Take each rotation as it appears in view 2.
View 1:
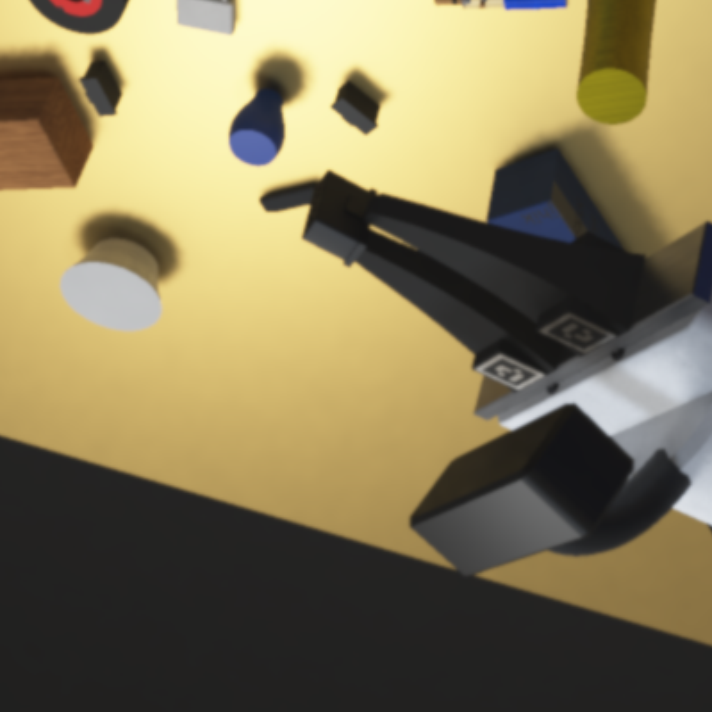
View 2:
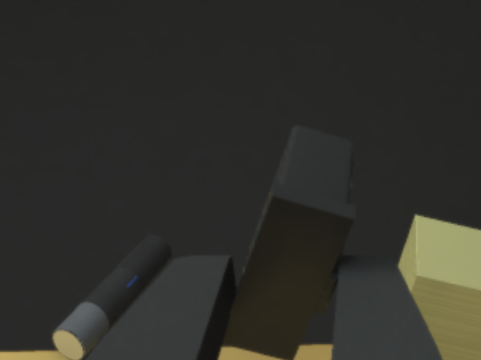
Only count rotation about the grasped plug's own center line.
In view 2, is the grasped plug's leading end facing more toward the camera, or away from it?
away
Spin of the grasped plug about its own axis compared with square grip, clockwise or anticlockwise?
clockwise
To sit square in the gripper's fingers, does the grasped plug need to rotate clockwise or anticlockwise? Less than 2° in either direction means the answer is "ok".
anticlockwise
